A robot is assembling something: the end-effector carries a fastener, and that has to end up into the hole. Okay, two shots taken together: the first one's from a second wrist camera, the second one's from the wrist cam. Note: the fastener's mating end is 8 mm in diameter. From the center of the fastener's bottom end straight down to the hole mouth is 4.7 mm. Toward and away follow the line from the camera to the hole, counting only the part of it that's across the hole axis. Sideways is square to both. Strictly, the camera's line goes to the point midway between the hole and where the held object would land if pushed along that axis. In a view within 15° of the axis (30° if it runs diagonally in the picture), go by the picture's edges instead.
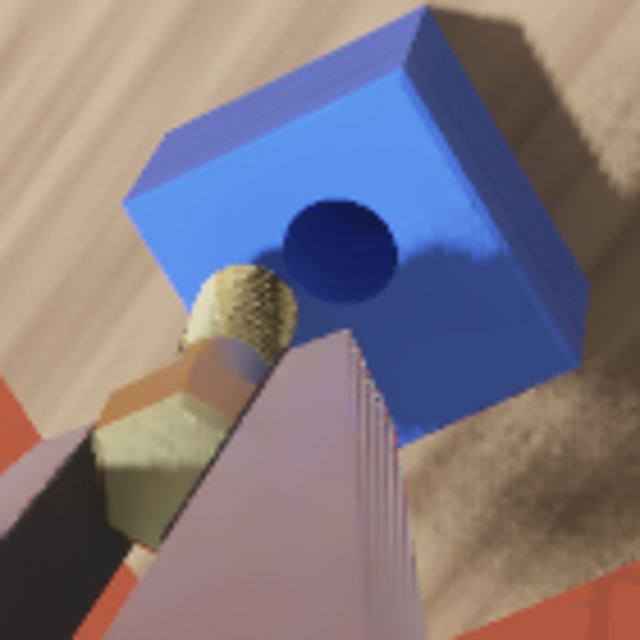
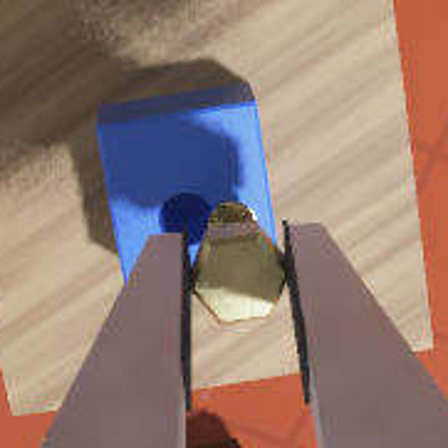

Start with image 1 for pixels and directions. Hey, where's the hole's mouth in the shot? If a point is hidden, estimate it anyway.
(339, 251)
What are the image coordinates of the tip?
(248, 306)
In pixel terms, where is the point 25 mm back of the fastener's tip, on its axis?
(195, 461)
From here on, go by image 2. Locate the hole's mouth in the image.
(186, 219)
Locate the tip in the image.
(232, 224)
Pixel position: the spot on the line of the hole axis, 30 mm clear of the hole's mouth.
(192, 280)
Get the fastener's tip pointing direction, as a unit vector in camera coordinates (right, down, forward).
[-0.06, -0.17, 0.98]
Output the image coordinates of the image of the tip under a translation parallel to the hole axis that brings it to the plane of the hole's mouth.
(231, 215)
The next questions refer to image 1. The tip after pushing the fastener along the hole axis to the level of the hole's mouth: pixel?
(259, 282)
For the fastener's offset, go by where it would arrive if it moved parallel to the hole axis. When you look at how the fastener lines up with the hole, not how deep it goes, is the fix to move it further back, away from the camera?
No
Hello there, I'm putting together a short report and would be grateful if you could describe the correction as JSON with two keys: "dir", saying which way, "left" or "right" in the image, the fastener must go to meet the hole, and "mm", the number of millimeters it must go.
{"dir": "right", "mm": 5.0}
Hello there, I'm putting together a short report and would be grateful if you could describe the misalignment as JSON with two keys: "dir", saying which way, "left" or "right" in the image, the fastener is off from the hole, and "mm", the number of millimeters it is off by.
{"dir": "left", "mm": 5.0}
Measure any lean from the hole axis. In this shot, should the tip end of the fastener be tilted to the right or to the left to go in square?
It should be tilted to the right.
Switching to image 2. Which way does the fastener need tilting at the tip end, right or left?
Left
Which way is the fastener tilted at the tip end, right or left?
Right
